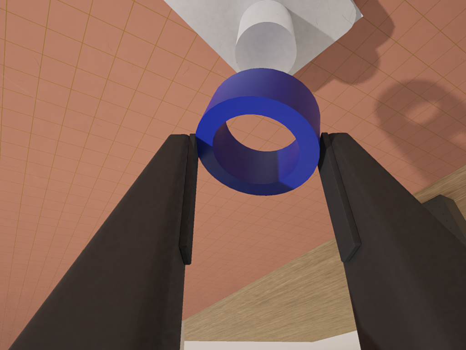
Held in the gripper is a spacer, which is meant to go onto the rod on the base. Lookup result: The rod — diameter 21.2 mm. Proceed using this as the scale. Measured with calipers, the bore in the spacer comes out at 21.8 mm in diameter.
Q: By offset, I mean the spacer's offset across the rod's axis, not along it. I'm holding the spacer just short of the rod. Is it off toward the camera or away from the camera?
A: It's off away from the camera.
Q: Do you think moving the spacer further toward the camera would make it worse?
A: No
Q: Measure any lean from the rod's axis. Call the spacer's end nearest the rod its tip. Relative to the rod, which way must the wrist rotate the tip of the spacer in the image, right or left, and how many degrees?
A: Left, 7.6 degrees
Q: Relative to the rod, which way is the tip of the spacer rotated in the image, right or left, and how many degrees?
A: Right, 7.6 degrees
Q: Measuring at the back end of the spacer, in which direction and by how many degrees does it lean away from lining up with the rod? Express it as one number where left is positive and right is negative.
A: +7.6°
